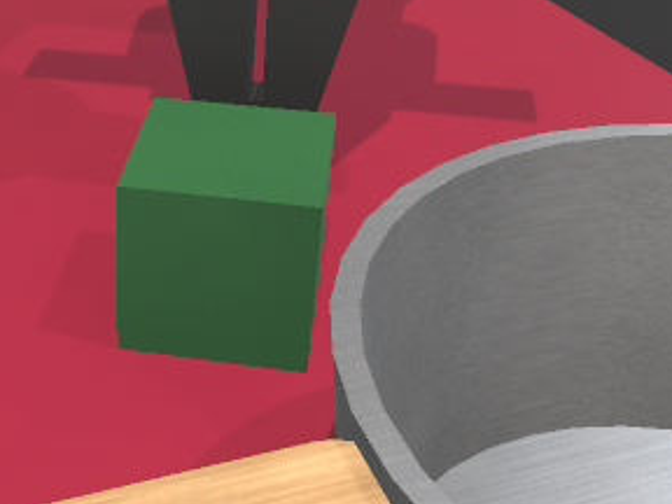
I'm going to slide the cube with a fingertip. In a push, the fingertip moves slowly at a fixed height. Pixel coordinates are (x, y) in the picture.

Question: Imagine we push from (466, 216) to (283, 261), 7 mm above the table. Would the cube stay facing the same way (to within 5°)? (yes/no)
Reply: no
